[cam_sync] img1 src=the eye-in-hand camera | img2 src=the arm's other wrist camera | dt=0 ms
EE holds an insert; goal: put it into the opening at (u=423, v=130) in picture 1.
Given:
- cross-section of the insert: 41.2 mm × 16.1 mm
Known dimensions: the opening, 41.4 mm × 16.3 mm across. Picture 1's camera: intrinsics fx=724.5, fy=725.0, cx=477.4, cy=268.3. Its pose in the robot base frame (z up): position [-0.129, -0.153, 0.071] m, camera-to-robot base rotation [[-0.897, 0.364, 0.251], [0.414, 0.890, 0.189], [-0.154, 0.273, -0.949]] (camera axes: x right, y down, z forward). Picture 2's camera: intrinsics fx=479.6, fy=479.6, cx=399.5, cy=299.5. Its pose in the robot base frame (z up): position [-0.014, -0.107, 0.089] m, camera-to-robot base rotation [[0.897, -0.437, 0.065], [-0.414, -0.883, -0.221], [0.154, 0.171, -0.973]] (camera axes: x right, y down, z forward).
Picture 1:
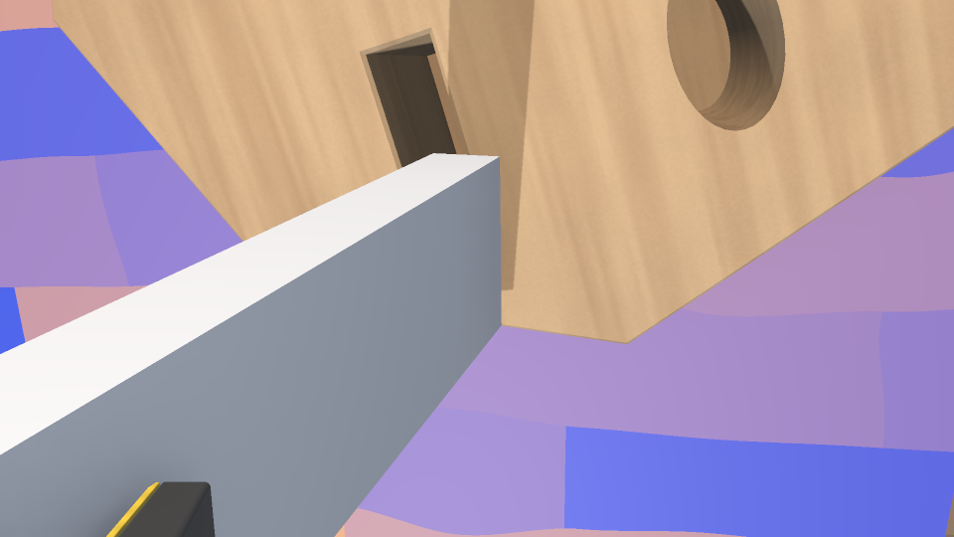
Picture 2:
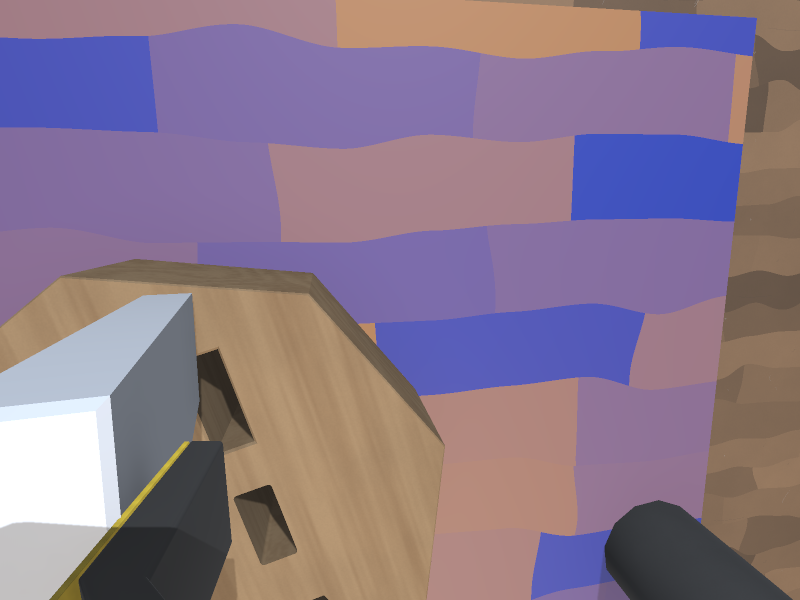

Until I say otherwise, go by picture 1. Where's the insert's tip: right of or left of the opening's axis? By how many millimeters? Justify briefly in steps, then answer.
Leading end at (470, 239), opening at (423, 130)
Gap along the axis ≈ 6.7 mm
Pushed straight in, it lands at (474, 233)
Its miss has a component of 50.3 px right
Scale that way ≈ 4.04 px/mm
Offset = 50.3 / 4.04 = 12.5 mm
Answer: right, 12.5 mm
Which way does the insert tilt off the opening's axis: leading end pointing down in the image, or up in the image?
up
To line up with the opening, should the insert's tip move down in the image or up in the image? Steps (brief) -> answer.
Leading end at (470, 239), opening at (423, 130)
Gap along the axis ≈ 6.7 mm
Pushed straight in, it lands at (474, 233)
Its miss has a component of 102.0 px down in the image
Scale that way ≈ 4.08 px/mm
Offset = 102.0 / 4.08 = 25.0 mm
Answer: up
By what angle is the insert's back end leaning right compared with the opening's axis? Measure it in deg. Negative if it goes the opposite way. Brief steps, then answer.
Leading end at (470, 239)
50 mm back along its center line: (371, 321)
If it were straight, that would be at (422, 308)
The difference has a component of 52.7 px left
At about 5.56 px/mm, that's 52.7 / 5.56 = 9.5 mm
Its back end leans asin(9.5 / 50) = 11° that way, so its leading end points right
Answer: -11
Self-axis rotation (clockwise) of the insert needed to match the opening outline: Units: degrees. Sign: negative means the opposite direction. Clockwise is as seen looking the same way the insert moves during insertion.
-17
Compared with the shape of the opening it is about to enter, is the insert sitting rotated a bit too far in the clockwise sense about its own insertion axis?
Yes
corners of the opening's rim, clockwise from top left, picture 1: (364, 54), (428, 33), (479, 203), (417, 220)
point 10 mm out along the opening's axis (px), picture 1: (413, 134)
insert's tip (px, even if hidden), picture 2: (172, 349)
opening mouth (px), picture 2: (215, 403)
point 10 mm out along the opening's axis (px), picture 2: (210, 413)
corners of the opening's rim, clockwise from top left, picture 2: (175, 363), (217, 349), (254, 442), (214, 455)
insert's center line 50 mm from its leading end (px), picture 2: (153, 384)
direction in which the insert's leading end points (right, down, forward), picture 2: [-0.34, -0.10, 0.94]
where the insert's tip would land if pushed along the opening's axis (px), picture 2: (177, 344)
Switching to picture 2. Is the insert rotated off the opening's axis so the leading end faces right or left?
left
